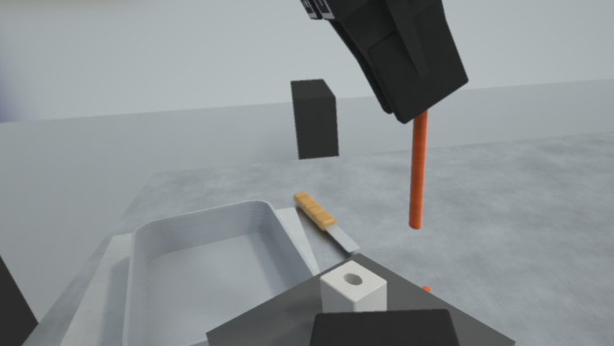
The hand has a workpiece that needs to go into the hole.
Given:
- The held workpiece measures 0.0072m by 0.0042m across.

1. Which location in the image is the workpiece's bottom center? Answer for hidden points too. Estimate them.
(414, 225)

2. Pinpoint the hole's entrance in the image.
(352, 278)

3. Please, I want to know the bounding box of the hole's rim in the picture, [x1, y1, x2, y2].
[343, 273, 362, 284]

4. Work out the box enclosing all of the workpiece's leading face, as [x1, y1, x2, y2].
[408, 221, 420, 229]

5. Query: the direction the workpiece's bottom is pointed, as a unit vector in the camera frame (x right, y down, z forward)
[0.03, 0.89, 0.45]

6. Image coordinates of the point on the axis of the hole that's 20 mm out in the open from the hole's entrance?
(350, 230)

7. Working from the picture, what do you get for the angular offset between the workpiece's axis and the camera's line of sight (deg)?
63 deg

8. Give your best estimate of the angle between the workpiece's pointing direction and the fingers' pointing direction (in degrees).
29 deg

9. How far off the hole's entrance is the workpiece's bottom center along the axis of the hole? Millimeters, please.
7.5 mm

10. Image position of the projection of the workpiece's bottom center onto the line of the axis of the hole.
(352, 261)

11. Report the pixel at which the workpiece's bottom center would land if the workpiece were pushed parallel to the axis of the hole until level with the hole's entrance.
(413, 241)

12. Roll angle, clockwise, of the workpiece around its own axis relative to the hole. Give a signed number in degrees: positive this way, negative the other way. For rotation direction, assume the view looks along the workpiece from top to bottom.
27

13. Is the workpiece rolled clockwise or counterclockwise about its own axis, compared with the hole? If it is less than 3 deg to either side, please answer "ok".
Clockwise

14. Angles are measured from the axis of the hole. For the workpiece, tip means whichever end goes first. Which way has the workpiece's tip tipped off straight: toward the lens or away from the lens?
Toward the lens, by 2°.

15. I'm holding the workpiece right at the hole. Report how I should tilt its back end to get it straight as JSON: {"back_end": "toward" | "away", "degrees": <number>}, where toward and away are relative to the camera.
{"back_end": "toward", "degrees": 2}

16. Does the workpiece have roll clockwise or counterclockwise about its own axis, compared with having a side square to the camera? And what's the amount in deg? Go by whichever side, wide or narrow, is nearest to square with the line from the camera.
Counterclockwise, 24 deg

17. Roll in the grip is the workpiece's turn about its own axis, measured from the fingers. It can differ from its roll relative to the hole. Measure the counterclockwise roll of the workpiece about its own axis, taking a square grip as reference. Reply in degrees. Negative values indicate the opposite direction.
0

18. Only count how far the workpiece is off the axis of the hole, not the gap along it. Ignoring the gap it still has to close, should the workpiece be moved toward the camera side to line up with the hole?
Yes

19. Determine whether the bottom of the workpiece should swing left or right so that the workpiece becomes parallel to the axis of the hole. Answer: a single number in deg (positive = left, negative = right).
0
